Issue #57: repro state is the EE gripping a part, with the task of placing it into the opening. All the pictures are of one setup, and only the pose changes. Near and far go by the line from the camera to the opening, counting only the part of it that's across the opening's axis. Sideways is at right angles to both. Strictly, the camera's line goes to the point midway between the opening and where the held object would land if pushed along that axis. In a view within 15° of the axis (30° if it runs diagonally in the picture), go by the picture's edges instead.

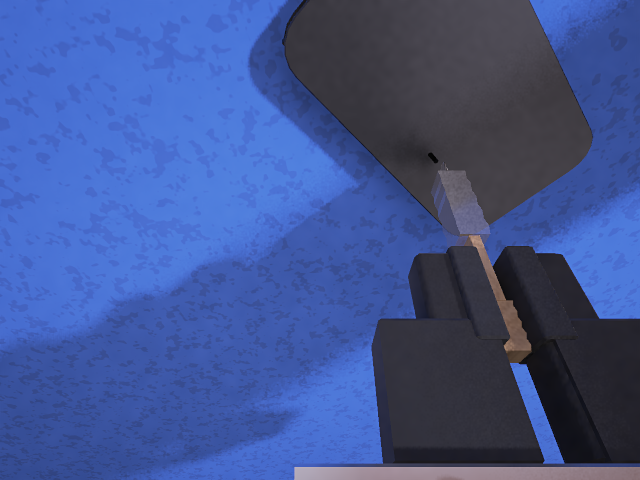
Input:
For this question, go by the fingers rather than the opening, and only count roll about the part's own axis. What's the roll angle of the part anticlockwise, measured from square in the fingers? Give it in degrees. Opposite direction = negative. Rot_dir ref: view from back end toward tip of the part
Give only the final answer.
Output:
0

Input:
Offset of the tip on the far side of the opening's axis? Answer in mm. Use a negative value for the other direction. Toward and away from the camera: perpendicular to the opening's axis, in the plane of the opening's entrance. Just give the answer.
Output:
3

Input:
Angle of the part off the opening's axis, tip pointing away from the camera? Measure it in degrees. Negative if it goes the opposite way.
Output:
-5
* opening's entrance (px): [433, 157]

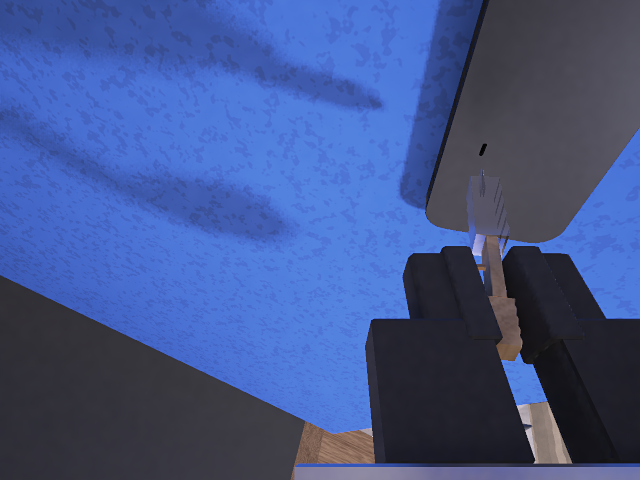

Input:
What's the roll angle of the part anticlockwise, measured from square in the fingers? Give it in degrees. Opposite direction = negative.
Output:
8

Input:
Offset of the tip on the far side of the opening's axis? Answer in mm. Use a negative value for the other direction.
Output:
-2

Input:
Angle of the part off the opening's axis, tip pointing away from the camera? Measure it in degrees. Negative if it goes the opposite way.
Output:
0
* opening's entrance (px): [482, 149]

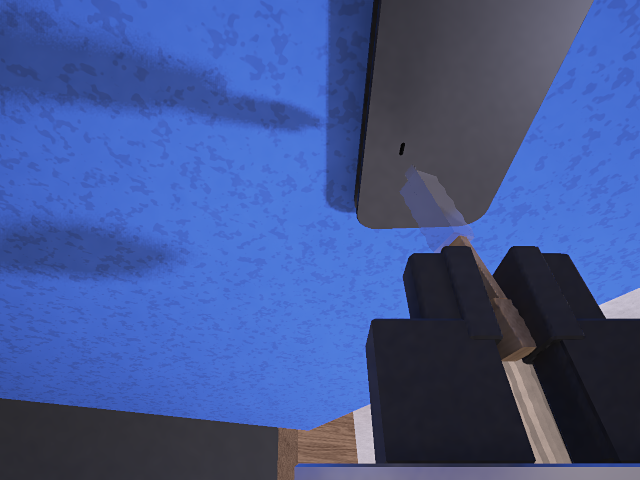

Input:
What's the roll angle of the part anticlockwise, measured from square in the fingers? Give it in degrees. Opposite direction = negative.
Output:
-26

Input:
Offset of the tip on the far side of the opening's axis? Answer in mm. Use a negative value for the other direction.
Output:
0
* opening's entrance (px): [402, 149]

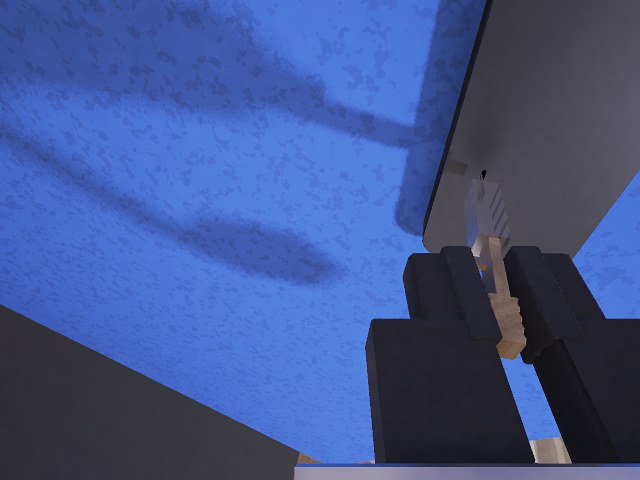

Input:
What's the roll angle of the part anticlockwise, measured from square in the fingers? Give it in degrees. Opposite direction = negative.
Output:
-1

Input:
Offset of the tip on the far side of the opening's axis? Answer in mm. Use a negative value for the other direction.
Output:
-1
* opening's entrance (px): [482, 176]

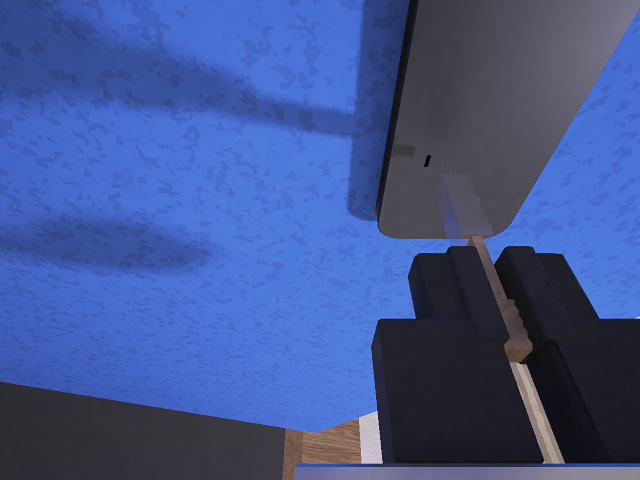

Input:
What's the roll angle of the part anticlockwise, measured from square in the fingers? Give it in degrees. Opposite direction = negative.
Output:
0

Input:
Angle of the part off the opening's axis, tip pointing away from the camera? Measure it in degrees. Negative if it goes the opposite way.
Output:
2
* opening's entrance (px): [427, 161]

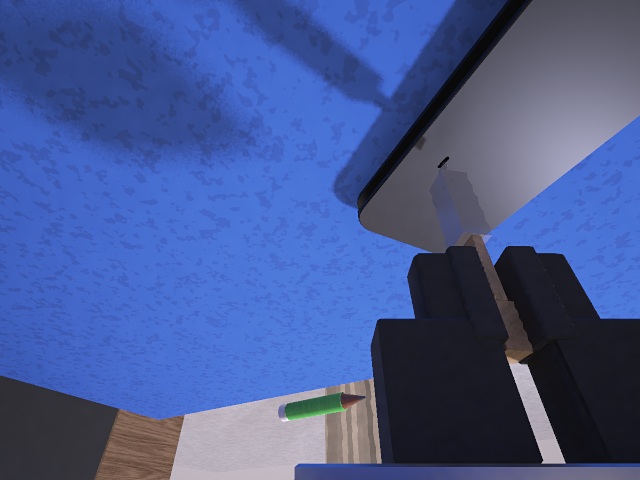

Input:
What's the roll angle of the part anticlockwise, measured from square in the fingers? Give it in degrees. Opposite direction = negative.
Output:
-10

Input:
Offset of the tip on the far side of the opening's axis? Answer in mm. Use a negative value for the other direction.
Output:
-3

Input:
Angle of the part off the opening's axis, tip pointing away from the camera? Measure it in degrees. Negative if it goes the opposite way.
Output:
0
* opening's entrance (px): [443, 162]

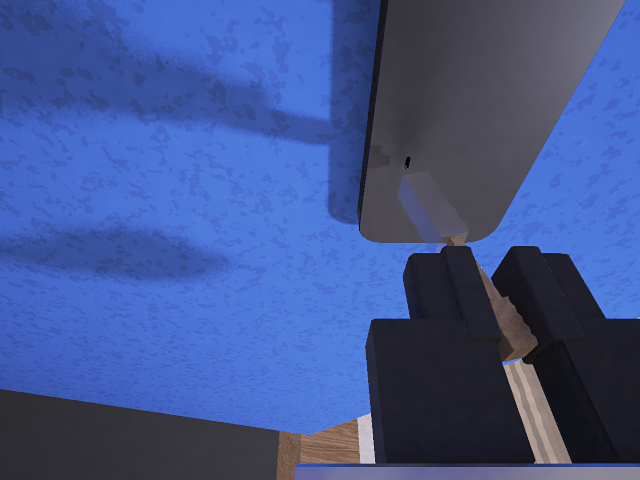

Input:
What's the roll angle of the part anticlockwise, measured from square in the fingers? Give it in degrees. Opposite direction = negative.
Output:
0
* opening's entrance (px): [407, 163]

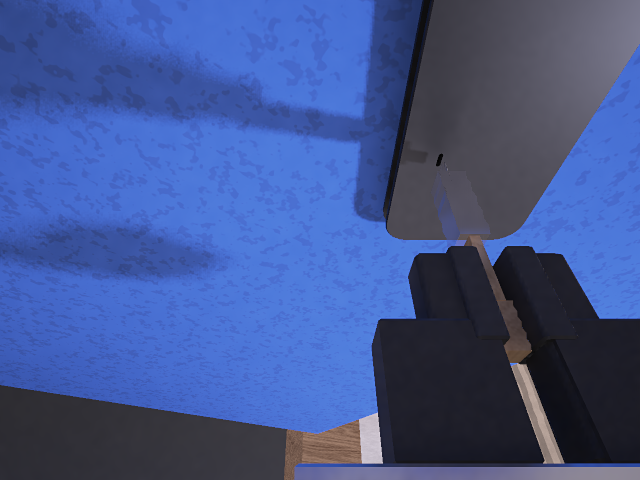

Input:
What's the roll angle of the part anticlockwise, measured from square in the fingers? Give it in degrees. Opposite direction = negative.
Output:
0

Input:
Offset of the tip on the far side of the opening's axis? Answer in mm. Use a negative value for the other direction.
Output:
0

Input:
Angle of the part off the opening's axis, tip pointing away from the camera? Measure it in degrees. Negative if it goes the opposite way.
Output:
0
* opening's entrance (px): [439, 160]
